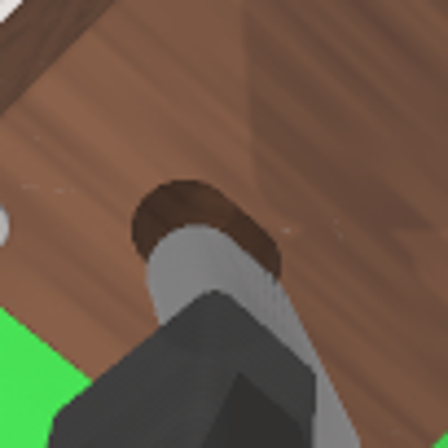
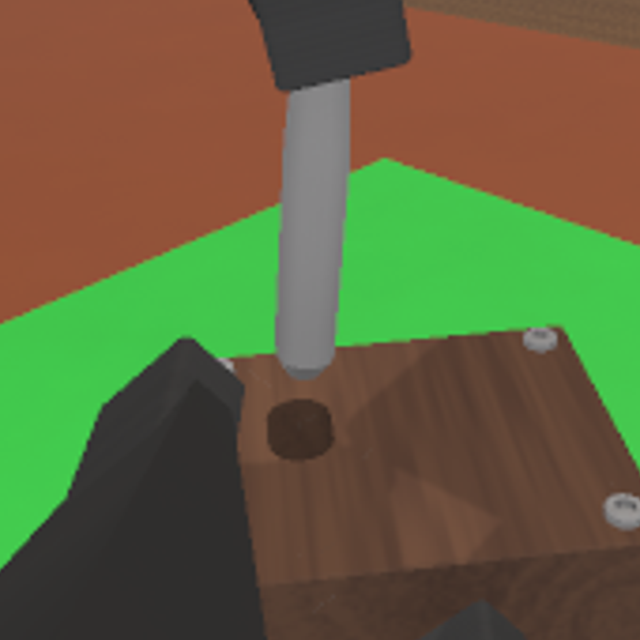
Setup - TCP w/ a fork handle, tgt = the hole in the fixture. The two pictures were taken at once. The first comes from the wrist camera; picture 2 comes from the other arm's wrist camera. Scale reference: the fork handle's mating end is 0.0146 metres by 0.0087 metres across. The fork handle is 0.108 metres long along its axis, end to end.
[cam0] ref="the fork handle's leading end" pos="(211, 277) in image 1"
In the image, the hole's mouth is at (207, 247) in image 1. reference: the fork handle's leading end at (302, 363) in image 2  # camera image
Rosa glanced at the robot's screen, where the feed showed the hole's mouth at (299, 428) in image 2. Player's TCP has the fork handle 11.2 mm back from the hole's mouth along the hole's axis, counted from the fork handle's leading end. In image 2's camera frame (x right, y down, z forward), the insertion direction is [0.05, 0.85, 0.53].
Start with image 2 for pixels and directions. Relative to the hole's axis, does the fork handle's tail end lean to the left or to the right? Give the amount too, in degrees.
7.0 degrees right
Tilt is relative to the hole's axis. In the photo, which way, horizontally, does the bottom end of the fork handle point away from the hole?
Left
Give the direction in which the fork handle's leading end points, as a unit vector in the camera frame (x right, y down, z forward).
[-0.07, 0.84, 0.53]
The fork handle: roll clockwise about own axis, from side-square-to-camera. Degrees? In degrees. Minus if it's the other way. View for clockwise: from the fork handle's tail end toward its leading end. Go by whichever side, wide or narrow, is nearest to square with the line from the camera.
-4.6
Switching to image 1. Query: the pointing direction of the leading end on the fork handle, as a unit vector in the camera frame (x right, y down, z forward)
[-0.21, -0.29, 0.93]
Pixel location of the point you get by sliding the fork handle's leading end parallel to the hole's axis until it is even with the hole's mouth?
(206, 229)
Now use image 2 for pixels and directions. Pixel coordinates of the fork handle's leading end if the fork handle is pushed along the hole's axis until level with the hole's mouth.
(307, 422)
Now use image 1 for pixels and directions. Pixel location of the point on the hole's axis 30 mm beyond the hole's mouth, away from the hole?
(222, 393)
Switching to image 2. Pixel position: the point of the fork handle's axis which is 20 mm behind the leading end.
(310, 247)
